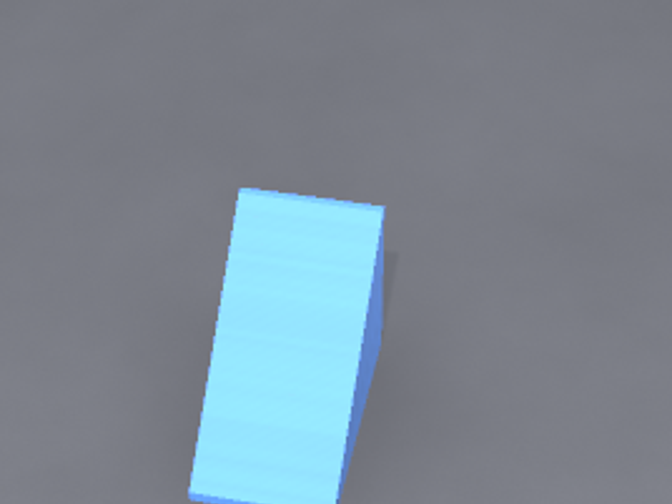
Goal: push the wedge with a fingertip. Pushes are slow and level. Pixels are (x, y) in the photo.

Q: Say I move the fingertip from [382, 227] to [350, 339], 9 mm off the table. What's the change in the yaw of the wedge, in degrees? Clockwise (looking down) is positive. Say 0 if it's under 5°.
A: 25
